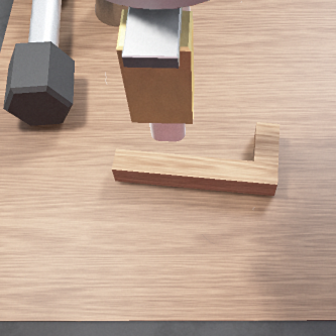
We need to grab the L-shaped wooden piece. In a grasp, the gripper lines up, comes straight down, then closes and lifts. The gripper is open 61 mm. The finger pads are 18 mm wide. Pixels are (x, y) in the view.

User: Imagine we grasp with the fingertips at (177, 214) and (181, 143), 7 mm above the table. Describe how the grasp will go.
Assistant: It's held firmly, and lifts cleanly.
